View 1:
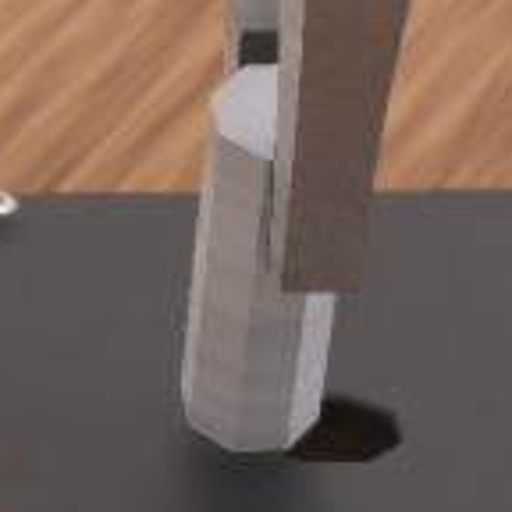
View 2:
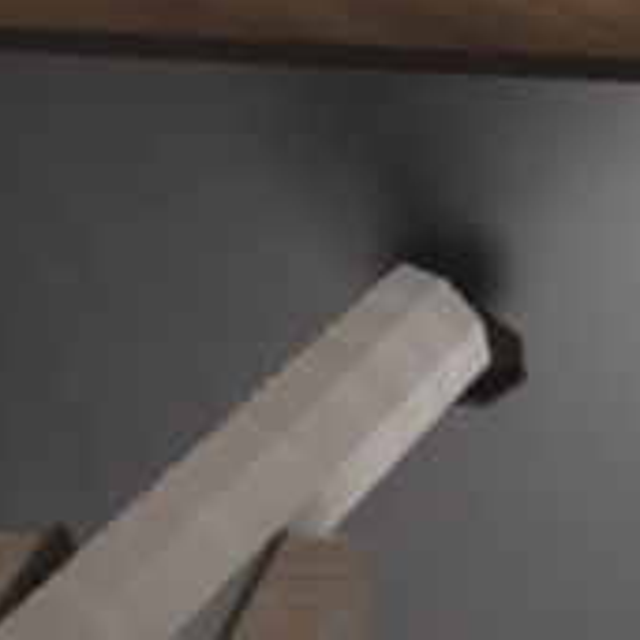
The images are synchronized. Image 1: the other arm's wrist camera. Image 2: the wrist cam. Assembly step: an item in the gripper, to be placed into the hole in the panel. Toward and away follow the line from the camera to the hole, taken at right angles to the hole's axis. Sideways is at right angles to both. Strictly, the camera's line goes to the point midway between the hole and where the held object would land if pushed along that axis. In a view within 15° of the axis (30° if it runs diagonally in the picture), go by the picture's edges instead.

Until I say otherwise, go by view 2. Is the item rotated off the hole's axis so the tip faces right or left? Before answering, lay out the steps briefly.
Tip at [434, 321]
20 mm back along its center line: [222, 528]
If it were straight, that would be at [313, 552]
The difference has a component of 94.8 px left
At about 14.59 px/mm, that's 94.8 / 14.59 = 6.5 mm
Its tail end leans asin(6.5 / 20) = 19° that way, so its tip points right
=> Right
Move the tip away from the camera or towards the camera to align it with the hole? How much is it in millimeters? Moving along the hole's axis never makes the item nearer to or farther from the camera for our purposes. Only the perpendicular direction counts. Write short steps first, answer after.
View 2: tip at [434, 321], hole at [450, 354]
View 1: tip at [249, 402], hole at [324, 426]
Let g be the gap along the axis, d the offset away from view 2's camera, and s the offset to the right in view 2
s ≈ -2.5 mm
In view 2 it looks -1.9 mm out along the axis: 0.8 g + 0.6 d + 0.01 s = -1.9
In view 1 it looks -6.5 mm across the axis (right is positive): 0.96 d + 0.27 s = -6.5
Solving: g = 2.2 mm, d = -6.1 mm
=> 6.1 mm away
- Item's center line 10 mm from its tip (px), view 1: [259, 320]
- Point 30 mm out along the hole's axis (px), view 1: [342, 100]
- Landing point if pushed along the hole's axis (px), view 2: [444, 300]
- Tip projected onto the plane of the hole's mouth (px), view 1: [248, 425]
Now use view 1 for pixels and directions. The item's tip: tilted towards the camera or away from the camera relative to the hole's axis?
Away
